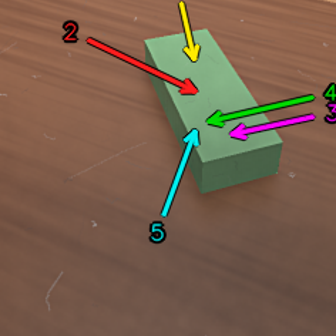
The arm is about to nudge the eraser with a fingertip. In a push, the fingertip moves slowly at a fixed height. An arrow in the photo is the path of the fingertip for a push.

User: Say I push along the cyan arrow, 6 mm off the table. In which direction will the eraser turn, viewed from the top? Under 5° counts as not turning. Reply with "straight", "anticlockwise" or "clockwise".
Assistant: anticlockwise
